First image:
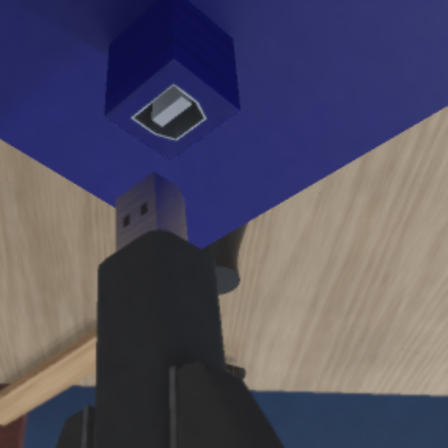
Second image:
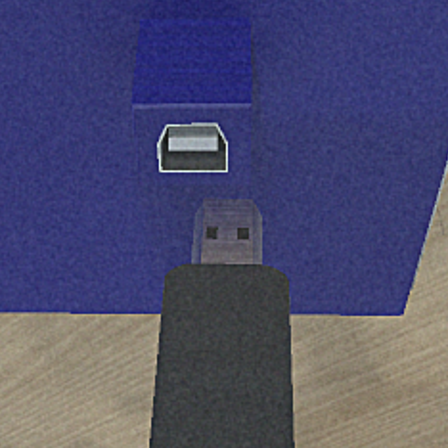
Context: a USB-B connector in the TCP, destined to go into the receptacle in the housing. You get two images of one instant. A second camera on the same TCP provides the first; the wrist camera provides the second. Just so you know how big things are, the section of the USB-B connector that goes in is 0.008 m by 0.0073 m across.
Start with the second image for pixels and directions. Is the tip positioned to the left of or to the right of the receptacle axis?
Right
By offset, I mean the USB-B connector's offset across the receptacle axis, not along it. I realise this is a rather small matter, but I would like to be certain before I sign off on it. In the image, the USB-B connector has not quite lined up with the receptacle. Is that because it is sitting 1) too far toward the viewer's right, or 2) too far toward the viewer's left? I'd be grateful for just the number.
1
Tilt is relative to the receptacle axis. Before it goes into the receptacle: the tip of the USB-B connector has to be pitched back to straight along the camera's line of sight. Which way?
Toward the lens
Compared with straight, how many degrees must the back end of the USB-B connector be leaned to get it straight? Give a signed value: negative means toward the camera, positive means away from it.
+2°
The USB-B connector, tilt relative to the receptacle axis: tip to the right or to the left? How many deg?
Right, 1 degree
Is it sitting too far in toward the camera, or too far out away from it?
Too far in toward the camera
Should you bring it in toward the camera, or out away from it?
Out away from it
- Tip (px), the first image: [152, 195]
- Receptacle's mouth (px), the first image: [171, 115]
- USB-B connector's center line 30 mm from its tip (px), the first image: [160, 386]
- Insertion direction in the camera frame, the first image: [0.04, -0.79, 0.62]
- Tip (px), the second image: [228, 219]
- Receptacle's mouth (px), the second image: [192, 148]
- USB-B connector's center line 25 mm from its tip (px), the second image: [223, 398]
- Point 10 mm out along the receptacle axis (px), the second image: [190, 205]
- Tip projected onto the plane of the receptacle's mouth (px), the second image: [228, 145]
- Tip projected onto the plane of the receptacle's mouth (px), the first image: [153, 133]
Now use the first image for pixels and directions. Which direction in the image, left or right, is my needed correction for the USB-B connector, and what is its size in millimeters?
Right, 3 mm
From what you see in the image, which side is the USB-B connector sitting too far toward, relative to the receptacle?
The left
